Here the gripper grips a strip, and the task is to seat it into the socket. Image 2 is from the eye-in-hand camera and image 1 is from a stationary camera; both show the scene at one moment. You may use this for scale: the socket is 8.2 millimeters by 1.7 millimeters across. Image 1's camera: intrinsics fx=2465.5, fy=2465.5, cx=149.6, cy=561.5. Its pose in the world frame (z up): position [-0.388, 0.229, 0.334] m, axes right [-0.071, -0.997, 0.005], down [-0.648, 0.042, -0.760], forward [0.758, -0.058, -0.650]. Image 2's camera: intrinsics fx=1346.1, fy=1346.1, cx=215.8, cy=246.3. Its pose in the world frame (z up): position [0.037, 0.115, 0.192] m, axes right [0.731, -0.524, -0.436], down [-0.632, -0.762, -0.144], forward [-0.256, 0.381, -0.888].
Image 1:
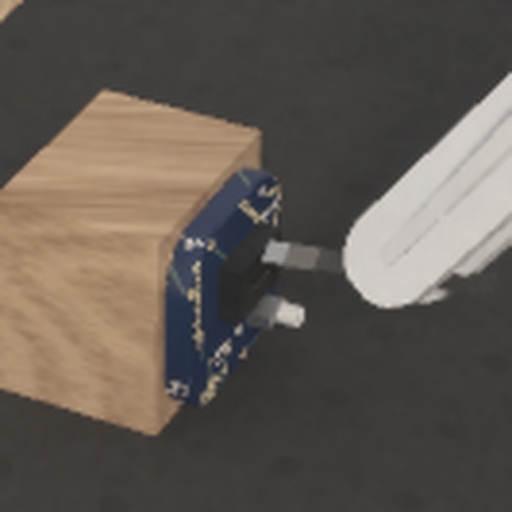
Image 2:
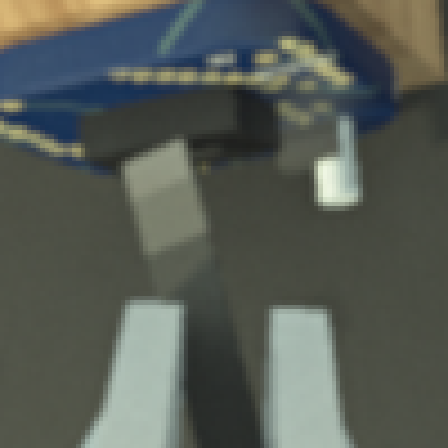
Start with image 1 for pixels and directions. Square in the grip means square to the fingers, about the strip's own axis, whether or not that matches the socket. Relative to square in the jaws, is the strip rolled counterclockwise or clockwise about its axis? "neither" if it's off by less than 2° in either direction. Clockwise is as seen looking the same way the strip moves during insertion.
Counterclockwise

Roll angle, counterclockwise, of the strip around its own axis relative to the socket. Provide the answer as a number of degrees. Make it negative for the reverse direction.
0.0

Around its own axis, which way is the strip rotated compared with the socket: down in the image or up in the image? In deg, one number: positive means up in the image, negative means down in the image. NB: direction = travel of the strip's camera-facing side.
0.0

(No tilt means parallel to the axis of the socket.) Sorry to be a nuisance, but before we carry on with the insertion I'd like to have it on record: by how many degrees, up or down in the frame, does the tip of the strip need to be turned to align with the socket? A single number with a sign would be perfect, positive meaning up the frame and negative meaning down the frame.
+7.1°

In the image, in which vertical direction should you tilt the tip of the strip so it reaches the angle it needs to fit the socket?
Up

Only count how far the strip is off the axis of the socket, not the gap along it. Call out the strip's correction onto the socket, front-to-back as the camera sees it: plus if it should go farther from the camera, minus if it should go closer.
+3.7 mm

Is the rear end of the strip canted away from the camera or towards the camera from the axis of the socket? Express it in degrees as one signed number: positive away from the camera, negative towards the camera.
9.2
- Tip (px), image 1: (265, 251)
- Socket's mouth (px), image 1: (261, 276)
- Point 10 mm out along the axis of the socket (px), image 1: (308, 289)
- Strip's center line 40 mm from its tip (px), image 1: (474, 282)
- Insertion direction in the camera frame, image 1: [-0.89, -0.30, 0.34]
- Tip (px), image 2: (153, 152)
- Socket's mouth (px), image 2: (182, 156)
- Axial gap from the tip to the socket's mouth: 0.9 mm
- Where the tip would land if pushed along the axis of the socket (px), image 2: (152, 144)
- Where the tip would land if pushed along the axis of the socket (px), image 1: (261, 250)

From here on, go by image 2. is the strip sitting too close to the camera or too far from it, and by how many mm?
too close to the camera, 5.2 mm

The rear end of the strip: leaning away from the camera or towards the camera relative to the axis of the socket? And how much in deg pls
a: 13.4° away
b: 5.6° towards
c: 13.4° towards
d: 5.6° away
b

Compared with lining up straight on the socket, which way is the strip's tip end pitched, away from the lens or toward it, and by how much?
Away from the lens, 5.6°
